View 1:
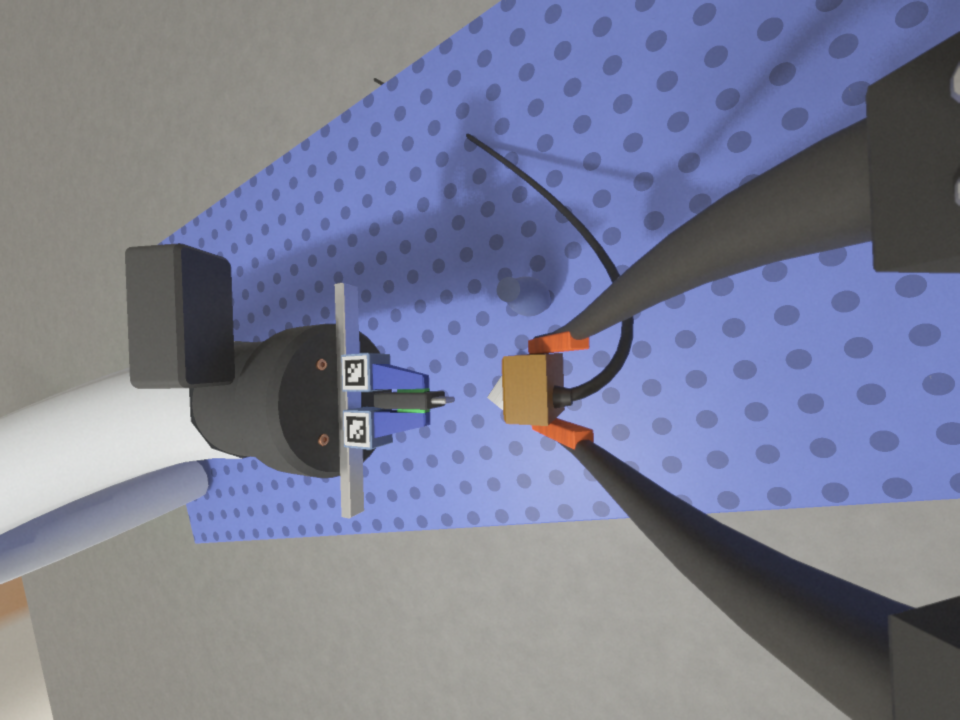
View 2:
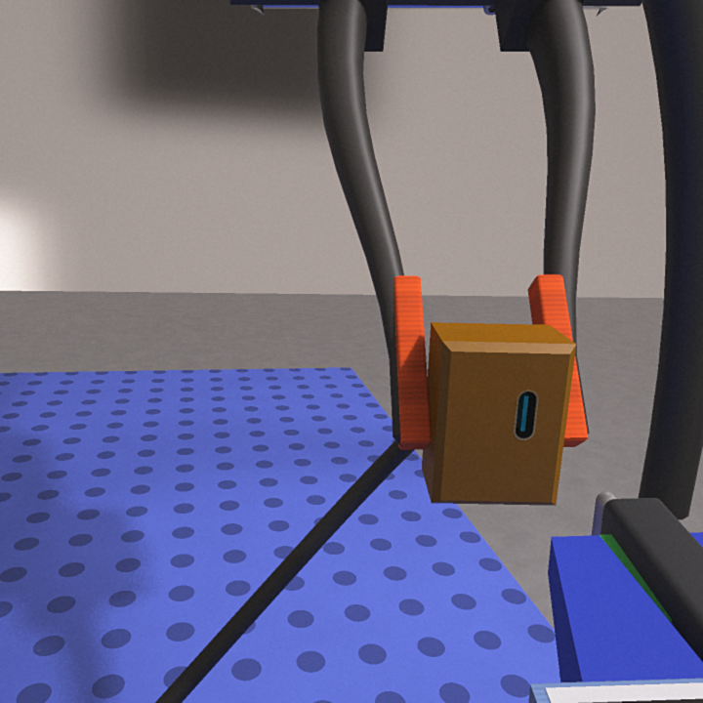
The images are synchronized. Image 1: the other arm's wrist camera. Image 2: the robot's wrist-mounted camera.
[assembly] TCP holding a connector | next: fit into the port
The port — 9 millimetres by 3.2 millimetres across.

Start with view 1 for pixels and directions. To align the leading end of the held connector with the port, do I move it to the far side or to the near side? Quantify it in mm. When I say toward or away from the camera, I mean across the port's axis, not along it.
Near side, 4 mm
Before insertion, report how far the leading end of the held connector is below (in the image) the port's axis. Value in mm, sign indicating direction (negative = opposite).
2
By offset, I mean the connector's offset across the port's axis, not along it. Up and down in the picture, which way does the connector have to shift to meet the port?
Up
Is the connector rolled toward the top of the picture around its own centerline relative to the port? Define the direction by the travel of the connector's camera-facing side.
Yes
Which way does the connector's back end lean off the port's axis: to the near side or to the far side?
Far side
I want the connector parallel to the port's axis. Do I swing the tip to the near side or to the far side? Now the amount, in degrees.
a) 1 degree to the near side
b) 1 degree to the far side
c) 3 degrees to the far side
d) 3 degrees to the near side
c
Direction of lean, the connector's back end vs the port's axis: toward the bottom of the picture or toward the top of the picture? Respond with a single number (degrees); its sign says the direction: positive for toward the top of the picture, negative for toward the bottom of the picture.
0
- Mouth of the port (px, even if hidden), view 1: (512, 396)
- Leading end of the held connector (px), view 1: (450, 400)
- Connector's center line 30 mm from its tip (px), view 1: (394, 399)
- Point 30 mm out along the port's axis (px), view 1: (443, 395)
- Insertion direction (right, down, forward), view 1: [0.92, -0.02, -0.39]
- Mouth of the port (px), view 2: (525, 415)
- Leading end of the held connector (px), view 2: (601, 517)
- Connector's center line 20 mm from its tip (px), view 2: (678, 624)
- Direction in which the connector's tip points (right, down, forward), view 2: [-0.02, -0.32, 0.95]
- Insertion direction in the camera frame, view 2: [-0.01, -0.27, 0.96]
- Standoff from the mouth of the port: 29 mm
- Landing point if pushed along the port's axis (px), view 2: (537, 433)
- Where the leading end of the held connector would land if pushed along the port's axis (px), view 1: (515, 401)
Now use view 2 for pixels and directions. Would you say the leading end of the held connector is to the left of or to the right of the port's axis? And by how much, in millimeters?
Right, 2 mm
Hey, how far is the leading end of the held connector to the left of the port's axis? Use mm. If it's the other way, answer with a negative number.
-2
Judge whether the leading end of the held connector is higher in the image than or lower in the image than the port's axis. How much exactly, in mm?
Lower, 3 mm
